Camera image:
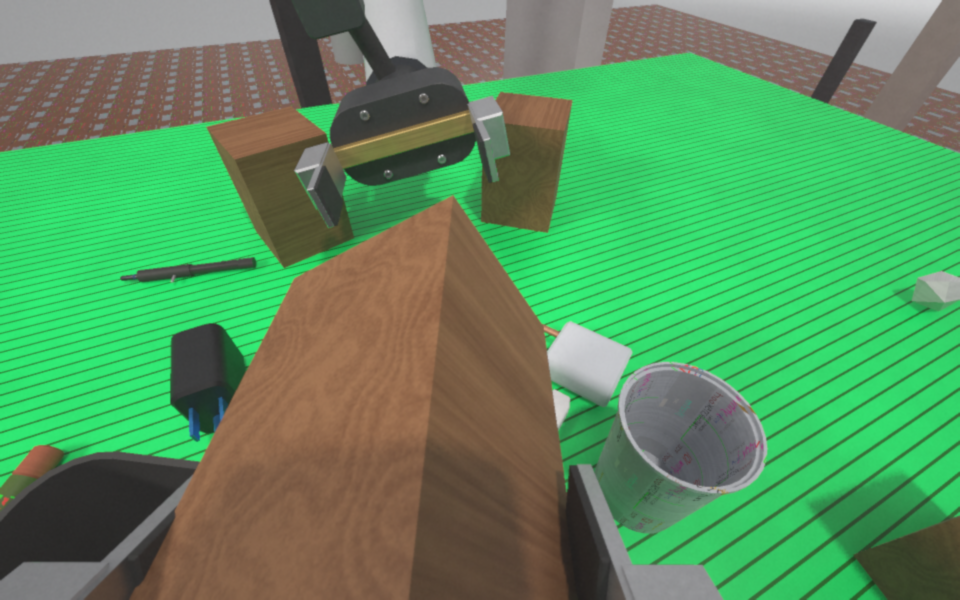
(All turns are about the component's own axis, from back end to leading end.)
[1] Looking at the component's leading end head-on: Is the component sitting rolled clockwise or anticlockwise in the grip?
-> clockwise
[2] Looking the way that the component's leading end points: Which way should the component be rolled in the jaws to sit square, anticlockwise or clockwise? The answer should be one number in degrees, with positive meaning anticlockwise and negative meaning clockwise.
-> -30
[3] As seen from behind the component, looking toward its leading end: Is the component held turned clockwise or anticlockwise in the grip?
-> anticlockwise
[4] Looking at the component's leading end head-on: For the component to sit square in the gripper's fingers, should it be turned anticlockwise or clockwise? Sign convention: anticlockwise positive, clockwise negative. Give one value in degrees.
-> 30
